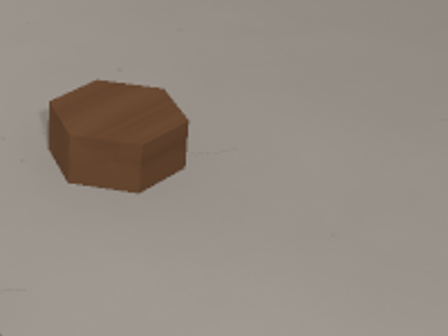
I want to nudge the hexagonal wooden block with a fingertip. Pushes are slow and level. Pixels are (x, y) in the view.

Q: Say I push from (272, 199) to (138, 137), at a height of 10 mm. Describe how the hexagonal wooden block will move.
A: It slides along with almost no turn.
